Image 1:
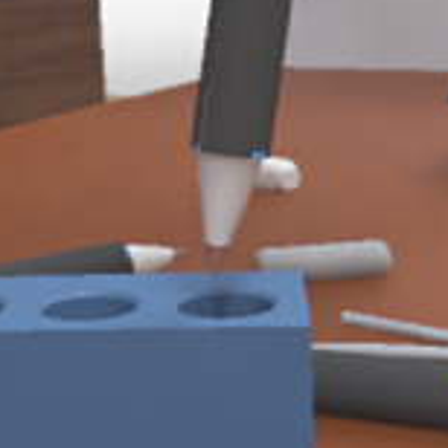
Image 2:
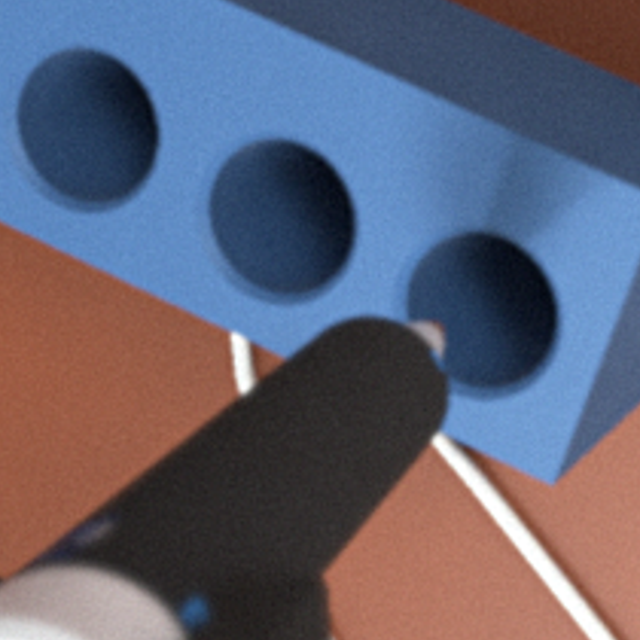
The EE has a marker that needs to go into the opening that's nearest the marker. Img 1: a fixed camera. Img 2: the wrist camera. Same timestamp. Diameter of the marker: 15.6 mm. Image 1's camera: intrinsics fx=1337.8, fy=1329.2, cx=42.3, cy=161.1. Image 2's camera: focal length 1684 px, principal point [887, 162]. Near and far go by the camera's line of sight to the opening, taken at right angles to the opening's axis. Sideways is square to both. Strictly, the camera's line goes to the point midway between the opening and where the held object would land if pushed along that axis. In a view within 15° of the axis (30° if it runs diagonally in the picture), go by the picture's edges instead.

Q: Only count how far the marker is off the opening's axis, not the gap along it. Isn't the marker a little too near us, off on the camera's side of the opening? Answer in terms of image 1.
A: Yes
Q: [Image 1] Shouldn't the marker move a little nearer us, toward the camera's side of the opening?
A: No
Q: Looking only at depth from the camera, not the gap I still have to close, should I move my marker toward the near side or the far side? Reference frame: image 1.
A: Toward the far side.
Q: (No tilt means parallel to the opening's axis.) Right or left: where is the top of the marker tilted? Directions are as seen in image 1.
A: right
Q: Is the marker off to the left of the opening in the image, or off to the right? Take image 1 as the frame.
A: It's off to the left.
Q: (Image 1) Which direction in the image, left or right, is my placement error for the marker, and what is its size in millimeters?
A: Left, 2 mm
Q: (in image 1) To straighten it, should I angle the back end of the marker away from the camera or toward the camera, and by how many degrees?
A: Toward the camera, 4.2 degrees
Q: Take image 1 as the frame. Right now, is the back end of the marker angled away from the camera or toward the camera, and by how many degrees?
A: Away from the camera, 4.2 degrees
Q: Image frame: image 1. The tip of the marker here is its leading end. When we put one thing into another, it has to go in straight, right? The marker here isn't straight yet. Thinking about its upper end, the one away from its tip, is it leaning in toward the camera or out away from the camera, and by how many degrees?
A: Out away from the camera, 4.2 degrees.
